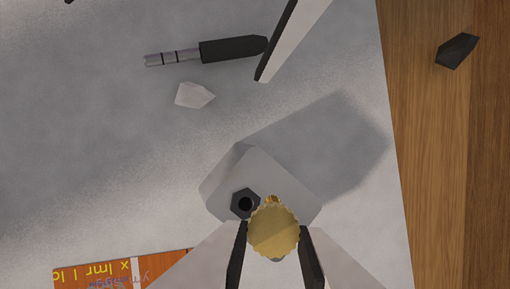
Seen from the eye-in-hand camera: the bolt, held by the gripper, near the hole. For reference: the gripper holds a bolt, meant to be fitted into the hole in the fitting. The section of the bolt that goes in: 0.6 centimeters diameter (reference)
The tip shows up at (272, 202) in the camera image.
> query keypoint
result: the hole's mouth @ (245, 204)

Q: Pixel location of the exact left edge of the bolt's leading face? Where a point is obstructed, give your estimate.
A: (264, 202)
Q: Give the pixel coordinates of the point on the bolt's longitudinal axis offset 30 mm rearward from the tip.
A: (273, 225)
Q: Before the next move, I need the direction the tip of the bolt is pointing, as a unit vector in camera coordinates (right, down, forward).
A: [0.04, -0.06, 1.00]
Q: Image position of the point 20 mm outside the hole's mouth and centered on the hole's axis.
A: (255, 214)
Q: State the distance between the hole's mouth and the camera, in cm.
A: 18.0 cm
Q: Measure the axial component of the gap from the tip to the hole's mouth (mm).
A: 41.8 mm
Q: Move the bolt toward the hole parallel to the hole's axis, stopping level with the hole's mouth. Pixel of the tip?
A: (247, 183)
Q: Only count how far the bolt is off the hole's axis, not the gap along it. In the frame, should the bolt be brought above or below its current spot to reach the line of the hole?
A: Below
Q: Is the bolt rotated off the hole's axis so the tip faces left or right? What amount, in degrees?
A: Right, 16°
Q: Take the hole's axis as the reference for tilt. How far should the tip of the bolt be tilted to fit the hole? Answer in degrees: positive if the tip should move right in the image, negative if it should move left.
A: -16°
